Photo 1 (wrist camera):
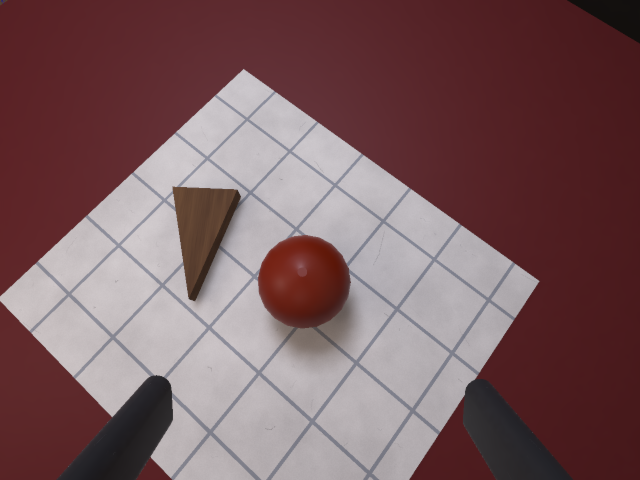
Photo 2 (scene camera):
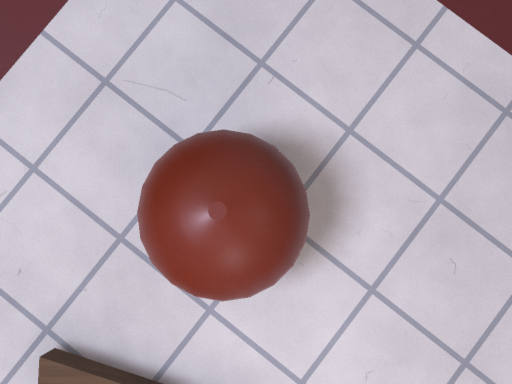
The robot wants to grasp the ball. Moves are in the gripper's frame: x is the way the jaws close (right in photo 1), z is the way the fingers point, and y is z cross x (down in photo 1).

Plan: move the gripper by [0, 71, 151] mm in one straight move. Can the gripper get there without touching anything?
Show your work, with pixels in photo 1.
Path of the gripper's tip: [318, 402] to [318, 371]
Height above the table: 184 mm to 16 mm
Nothing is in the way.
Answer: Yes.
